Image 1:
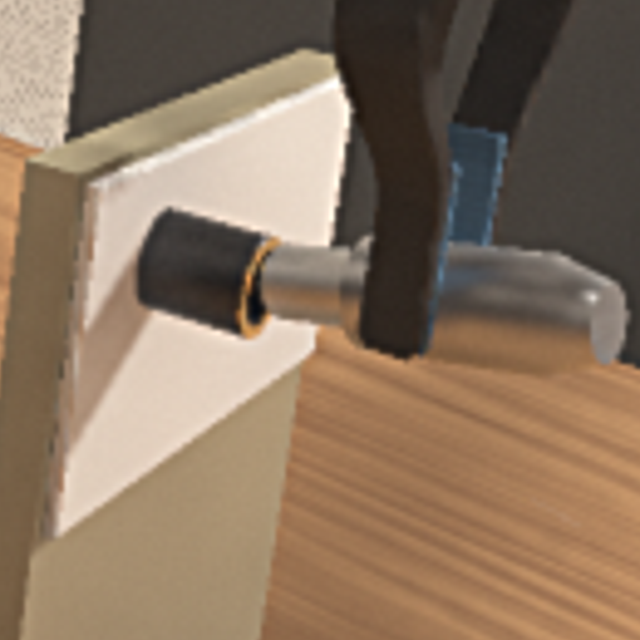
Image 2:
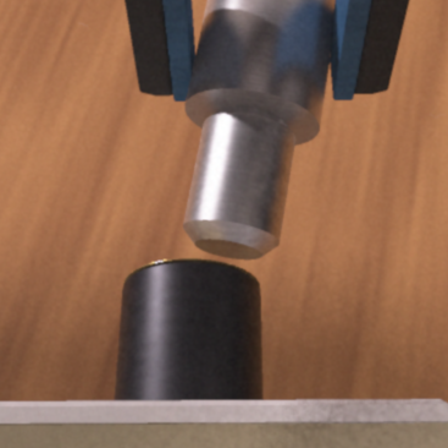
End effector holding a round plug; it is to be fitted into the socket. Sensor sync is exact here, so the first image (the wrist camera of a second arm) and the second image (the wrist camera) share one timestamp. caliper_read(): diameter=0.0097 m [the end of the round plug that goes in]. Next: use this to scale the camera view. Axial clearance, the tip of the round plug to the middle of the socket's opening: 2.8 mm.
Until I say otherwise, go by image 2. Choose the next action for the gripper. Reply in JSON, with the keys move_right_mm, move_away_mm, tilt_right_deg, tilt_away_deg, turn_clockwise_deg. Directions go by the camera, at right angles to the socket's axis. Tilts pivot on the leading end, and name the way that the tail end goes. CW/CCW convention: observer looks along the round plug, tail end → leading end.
{"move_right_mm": -3.5, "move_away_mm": 3.1, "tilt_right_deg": -10, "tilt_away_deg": 12, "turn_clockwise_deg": 0}
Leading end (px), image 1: (274, 279)
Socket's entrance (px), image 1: (262, 288)
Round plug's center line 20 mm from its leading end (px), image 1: (414, 298)
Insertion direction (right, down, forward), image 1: [-0.86, -0.21, 0.46]
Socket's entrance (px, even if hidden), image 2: (191, 288)
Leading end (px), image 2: (228, 249)
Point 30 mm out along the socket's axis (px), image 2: (197, 53)
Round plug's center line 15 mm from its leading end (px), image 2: (253, 111)
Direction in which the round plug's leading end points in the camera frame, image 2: [-0.17, 0.91, -0.37]
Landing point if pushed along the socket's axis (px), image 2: (228, 276)
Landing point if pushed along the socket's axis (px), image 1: (254, 273)
